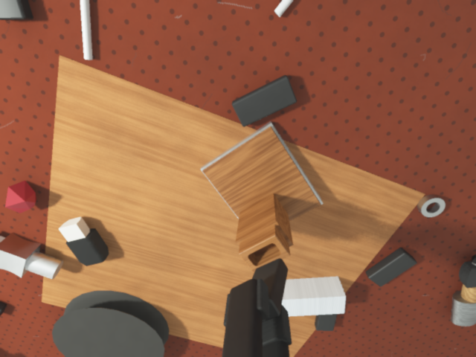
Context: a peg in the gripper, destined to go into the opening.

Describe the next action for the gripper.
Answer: Tilt the peg's tail end 10° right and 11° away from the camera, pivoting on its tip. Move the peg 3.9 mm left and 2.7 mm towards the camera. Then slide it straight in.

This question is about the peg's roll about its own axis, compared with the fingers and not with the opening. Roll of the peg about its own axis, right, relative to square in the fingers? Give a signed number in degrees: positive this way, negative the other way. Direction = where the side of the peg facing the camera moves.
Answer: 0

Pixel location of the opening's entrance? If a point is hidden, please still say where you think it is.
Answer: (264,255)

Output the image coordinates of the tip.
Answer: (271,269)

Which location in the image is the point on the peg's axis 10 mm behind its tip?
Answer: (268,279)

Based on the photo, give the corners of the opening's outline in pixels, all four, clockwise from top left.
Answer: (246,255), (273,242), (282,254), (255,267)

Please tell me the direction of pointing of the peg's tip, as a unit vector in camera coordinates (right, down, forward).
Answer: [0.27, -0.20, 0.94]

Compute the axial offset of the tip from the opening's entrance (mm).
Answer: 8.9

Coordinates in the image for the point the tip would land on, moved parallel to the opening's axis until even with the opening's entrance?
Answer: (271,258)

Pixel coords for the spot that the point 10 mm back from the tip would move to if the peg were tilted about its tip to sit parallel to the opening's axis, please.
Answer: (272,282)

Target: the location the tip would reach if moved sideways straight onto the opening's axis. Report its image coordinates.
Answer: (264,265)
